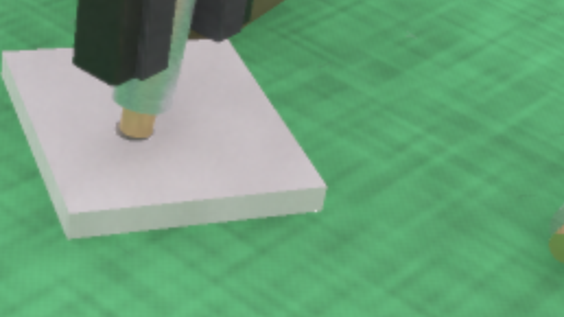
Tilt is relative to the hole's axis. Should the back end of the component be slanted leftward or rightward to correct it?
It should be slanted leftward.
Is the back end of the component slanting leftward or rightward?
It slants rightward.
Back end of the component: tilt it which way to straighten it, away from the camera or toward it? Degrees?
Toward the camera, 8°
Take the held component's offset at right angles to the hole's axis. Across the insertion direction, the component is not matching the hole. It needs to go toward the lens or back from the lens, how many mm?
Back from the lens, 3 mm.
